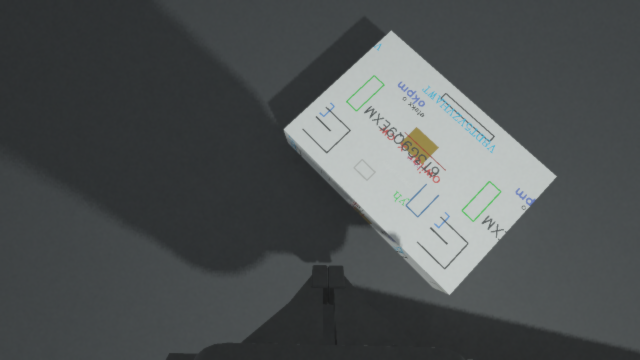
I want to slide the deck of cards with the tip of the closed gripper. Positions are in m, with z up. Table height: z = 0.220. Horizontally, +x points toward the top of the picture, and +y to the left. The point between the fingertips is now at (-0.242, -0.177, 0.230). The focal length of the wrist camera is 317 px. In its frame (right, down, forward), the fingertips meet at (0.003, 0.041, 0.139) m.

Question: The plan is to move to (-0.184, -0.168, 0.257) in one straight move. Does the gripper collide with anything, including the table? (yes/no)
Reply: no

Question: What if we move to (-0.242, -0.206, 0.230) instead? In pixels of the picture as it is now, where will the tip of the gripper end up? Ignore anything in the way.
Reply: (394, 273)

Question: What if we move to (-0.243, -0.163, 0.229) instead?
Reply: (297, 274)
